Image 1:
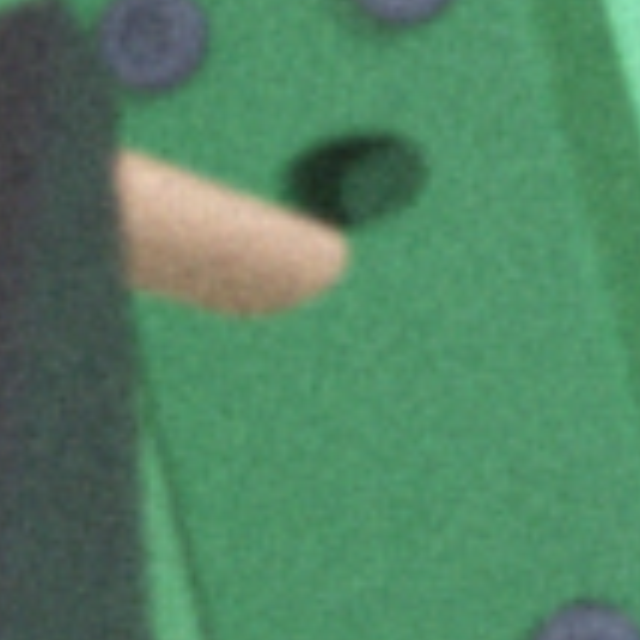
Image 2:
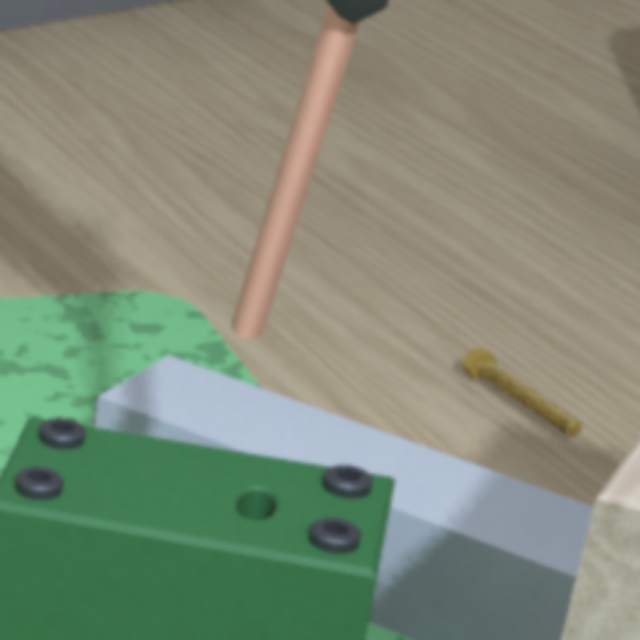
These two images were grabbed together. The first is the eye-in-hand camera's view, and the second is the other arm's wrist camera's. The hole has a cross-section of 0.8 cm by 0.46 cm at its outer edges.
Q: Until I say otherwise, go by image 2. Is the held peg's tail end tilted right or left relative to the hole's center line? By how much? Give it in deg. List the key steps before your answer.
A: Leading end at [247, 326]
30 mm back along its center line: [320, 89]
If it were straight, that would be at [282, 87]
The difference has a component of 37.5 px right
At about 9.3 px/mm, that's 37.5 / 9.3 = 4.0 mm
Its tail end leans asin(4.0 / 30) = 8° that way, so its leading end points left
=> Right, 8°
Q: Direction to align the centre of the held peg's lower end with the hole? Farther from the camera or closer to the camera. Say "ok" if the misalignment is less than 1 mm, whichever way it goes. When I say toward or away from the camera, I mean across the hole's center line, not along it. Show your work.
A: Leading end at [247, 326], hole at [256, 503]
Gap along the axis ≈ 23.7 mm
Pushed straight in, it lands at [222, 497]
Its miss has a component of 0.6 px farther from the camera
Scale that way ≈ 3.95 px/mm
Offset = 0.6 / 3.95 = 0.2 mm
=> ok
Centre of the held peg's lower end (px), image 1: [270, 269]
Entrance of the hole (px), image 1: [346, 183]
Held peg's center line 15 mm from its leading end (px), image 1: [164, 234]
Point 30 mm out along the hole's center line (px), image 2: [291, 283]
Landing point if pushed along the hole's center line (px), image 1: [369, 260]
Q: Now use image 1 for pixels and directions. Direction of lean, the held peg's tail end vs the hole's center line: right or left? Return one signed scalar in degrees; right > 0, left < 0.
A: -5
